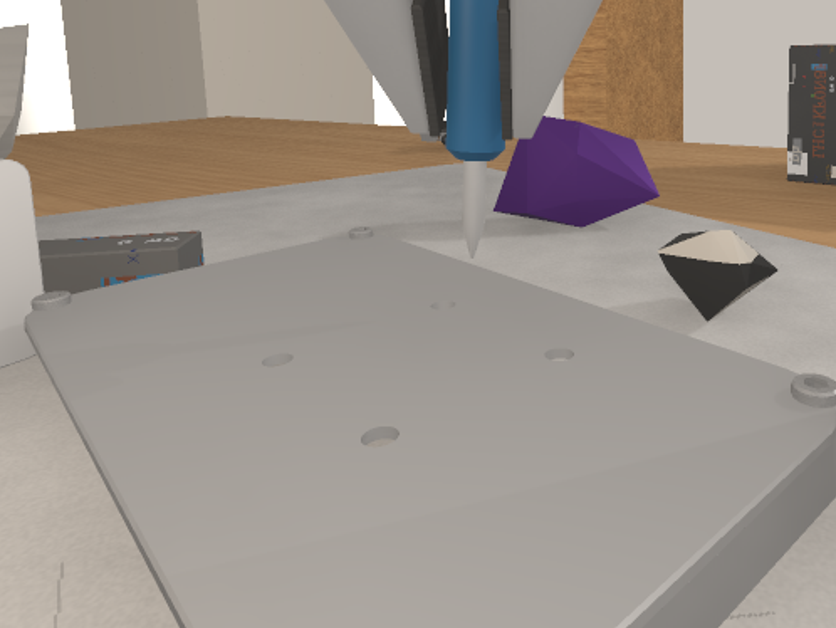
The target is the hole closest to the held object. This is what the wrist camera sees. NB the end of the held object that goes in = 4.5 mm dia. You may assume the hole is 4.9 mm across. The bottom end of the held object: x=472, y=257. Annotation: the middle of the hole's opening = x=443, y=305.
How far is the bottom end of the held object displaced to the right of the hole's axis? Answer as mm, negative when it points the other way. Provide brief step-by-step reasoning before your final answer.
Lower end at x=472, y=257, hole at x=443, y=305
Gap along the axis ≈ 10.3 mm
Pushed straight in, it lands at x=474, y=308
Its miss has a component of 30.8 px to the right
Scale that way ≈ 5.05 px/mm
Offset = 30.8 / 5.05 = 6.1 mm
Final answer: 6.1

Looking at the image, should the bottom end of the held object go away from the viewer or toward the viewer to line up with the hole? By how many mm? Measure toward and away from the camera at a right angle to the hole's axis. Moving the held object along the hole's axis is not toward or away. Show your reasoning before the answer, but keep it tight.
Lower end at x=472, y=257, hole at x=443, y=305
Gap along the axis ≈ 10.3 mm
Pushed straight in, it lands at x=474, y=308
Its miss has a component of 5.3 px toward the viewer
Scale that way ≈ 1.8 px/mm
Offset = 5.3 / 1.8 = 2.9 mm
Final answer: Away, 2.9 mm

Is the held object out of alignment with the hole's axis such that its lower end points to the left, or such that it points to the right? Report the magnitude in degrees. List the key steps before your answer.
Lower end at x=472, y=257
30 mm back along its center line: x=476, y=106
If it were straight, that would be at x=466, y=106
The difference has a component of 10.8 px to the right
At about 5.26 px/mm, that's 10.8 / 5.26 = 2.1 mm
Its tail end leans asin(2.1 / 30) = 4° that way, so its lower end points to the left
Final answer: Left, 4 degrees

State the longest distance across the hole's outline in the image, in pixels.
25 px

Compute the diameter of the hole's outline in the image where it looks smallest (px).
9 px

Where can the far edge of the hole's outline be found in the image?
x=443, y=300

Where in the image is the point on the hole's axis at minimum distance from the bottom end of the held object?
x=440, y=255

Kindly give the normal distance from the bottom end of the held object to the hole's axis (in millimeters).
6.8 mm
